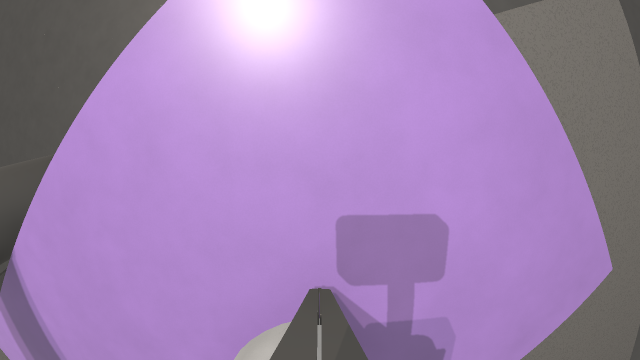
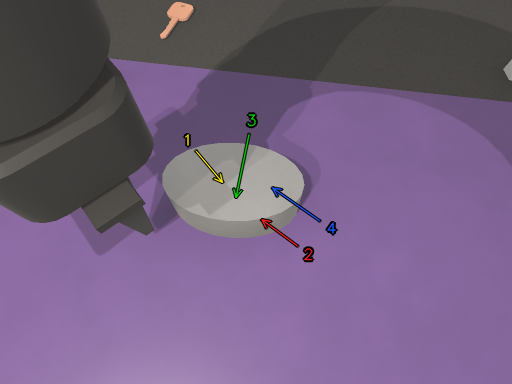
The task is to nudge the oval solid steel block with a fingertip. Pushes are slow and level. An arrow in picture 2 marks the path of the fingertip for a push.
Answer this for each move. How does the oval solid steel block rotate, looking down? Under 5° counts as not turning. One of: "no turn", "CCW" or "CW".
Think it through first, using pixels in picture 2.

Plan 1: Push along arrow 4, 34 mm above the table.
Center of mass: (234, 191)
Path: (319, 220) to (272, 188)
Looking along the push, its line passes 15 mm right of the center of mass.
Pushing on the right turns it counterclockwise.
Answer: CCW
